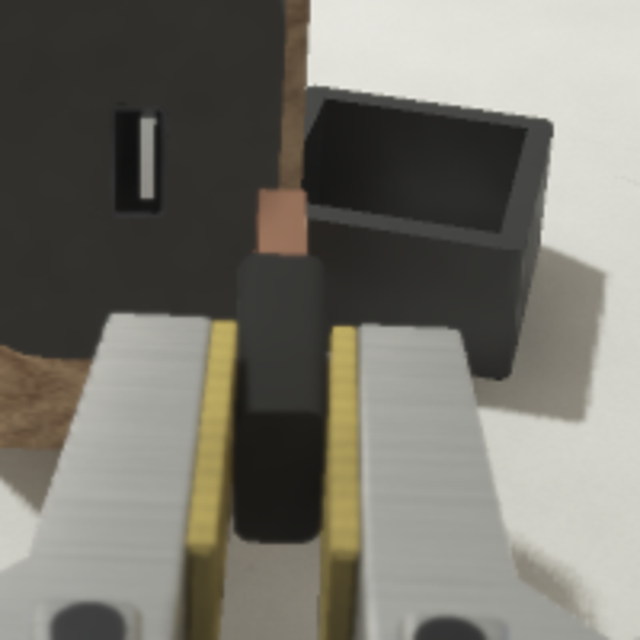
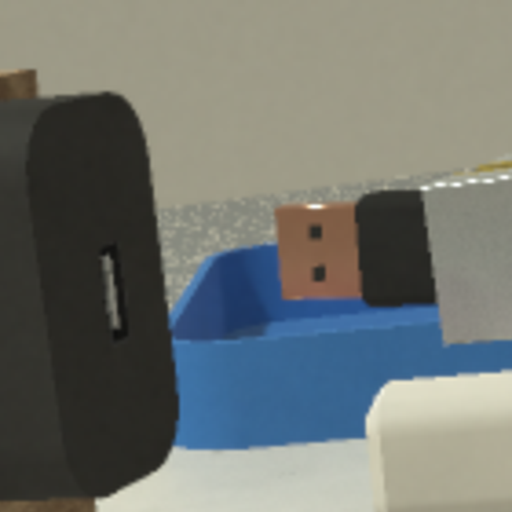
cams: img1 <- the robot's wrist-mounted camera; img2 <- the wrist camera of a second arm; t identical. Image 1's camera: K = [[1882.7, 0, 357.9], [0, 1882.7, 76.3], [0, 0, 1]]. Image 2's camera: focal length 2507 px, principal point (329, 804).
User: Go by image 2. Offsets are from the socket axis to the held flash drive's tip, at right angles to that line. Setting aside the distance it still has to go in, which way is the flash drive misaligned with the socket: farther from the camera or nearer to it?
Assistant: Farther
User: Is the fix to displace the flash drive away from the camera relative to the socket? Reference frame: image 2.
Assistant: No
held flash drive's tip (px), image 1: (279, 242)
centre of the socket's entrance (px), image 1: (138, 162)
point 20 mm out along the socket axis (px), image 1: (124, 267)
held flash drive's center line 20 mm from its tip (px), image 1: (279, 371)
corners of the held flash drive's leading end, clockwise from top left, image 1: (257, 187), (305, 189), (300, 295), (253, 293)
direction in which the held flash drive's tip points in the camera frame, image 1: [-0.04, -0.48, 0.88]
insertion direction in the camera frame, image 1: [-0.04, -0.46, 0.89]
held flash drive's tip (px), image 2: (284, 251)
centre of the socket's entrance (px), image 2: (114, 293)
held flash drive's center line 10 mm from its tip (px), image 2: (353, 249)
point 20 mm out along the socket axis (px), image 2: (252, 286)
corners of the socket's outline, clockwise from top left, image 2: (99, 248), (116, 242), (128, 336), (112, 343)
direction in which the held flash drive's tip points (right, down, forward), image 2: [-0.92, -0.06, 0.39]
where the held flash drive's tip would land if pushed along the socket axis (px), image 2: (161, 257)
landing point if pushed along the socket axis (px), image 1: (278, 147)
